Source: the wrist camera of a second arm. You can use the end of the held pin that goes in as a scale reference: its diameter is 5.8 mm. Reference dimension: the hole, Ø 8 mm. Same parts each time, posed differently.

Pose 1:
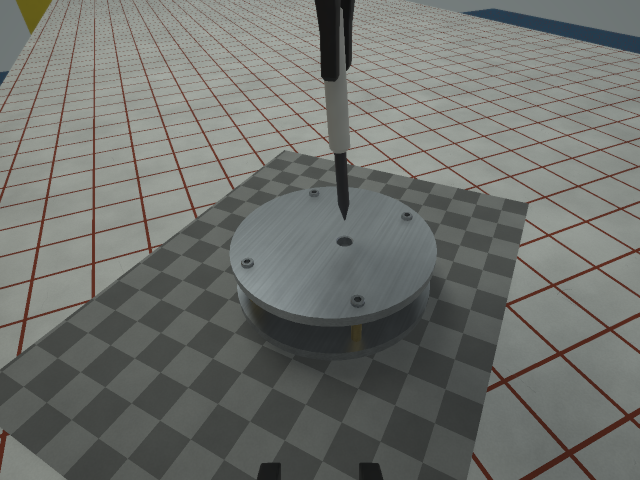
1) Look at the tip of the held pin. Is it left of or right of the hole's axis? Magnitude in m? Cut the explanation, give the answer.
0.000 m

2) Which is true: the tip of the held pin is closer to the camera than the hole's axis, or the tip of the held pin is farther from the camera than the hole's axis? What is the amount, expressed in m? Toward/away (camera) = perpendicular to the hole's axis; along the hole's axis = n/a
farther, 0.002 m

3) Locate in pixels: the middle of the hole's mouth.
(344, 241)

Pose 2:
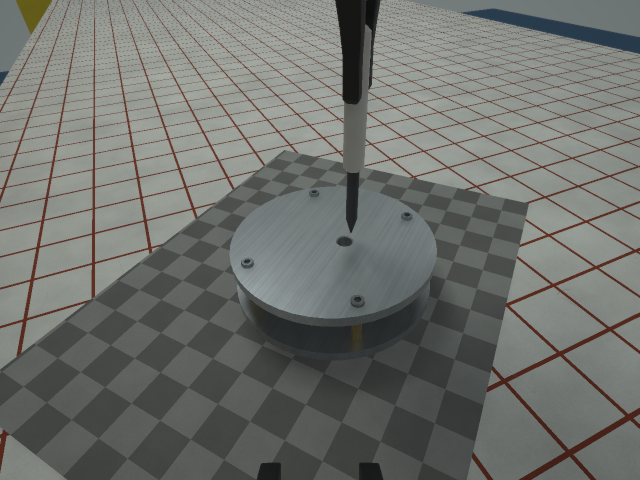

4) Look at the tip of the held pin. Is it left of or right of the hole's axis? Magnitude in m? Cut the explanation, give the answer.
right, 0.003 m

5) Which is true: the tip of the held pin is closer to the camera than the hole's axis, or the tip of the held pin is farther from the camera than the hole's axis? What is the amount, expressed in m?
0.000 m

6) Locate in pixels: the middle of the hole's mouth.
(344, 241)
